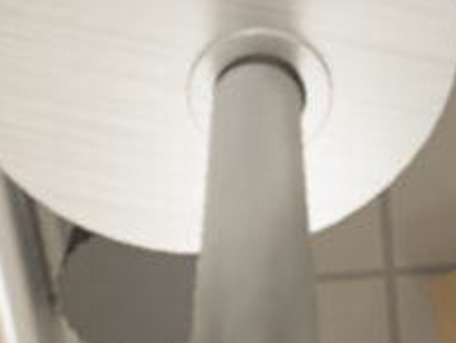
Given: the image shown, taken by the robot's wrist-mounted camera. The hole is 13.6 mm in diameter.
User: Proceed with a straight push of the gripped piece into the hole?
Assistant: Yes. It's lined up and straight, so slide it straight in.
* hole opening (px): (259, 96)
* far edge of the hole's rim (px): (259, 139)
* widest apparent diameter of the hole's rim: 97 px
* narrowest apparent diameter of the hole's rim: 86 px
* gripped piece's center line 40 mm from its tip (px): (256, 325)
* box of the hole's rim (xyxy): [211, 53, 308, 139]
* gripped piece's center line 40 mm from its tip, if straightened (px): (252, 322)
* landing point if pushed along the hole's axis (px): (256, 96)
